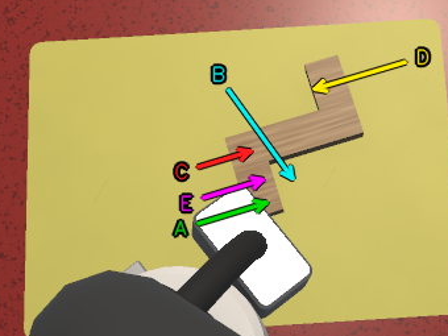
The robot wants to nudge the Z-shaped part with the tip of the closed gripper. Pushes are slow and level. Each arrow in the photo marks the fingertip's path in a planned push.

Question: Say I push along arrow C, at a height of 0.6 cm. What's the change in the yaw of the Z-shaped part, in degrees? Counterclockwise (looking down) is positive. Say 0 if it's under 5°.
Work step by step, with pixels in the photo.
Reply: The push goes from (198, 166) to (250, 151).
In the photo, it goes mostly right.
The center of mass is at (294, 137).
The push's line passes through the center of mass.
Pushing right, through the center of mass, slides it with almost no turn.
Answer: 0
